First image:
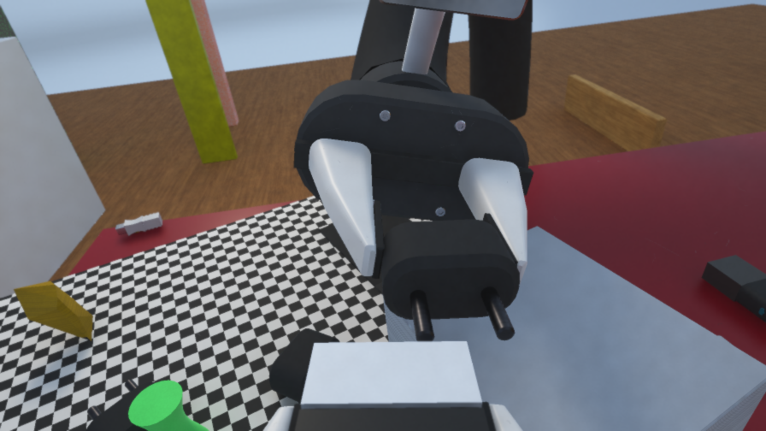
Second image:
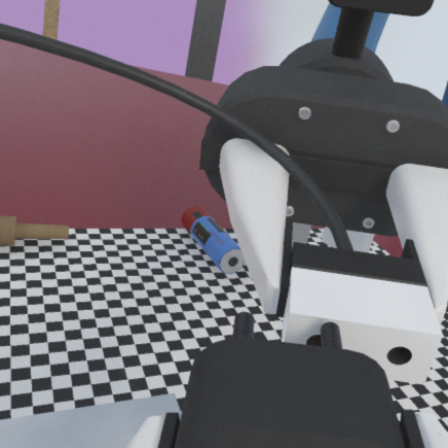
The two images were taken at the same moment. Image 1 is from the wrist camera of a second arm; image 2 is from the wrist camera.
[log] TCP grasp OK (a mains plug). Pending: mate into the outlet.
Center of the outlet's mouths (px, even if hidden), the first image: (390, 368)
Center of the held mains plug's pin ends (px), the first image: (466, 336)
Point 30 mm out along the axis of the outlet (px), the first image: (389, 295)
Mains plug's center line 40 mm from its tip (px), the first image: (439, 247)
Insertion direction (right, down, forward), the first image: [-0.01, 0.41, -0.91]
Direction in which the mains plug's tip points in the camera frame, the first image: [0.04, 0.46, -0.89]
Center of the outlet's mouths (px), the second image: (358, 349)
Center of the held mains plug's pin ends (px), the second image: (287, 323)
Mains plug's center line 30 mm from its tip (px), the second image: (289, 438)
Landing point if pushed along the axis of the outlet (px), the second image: (287, 315)
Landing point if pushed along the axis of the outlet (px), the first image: (467, 344)
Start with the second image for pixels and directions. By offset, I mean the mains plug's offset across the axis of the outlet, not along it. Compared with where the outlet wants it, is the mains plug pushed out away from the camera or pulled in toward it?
Pulled in
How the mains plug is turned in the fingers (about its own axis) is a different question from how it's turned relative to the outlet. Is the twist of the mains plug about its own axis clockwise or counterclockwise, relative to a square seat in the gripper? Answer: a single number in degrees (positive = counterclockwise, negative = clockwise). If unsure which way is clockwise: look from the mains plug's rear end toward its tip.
-9.6
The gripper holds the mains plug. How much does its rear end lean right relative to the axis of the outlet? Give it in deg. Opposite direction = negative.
3.2
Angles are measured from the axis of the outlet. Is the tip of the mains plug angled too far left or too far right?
Too far left
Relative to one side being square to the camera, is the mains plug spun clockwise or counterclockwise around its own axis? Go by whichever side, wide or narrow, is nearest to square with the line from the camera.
Clockwise
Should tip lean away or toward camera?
toward
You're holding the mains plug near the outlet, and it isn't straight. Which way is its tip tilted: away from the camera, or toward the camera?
away
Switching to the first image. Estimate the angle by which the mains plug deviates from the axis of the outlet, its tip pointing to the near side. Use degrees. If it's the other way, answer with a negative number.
-3.6
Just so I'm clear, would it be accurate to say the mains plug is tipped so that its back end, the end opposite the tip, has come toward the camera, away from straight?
Yes
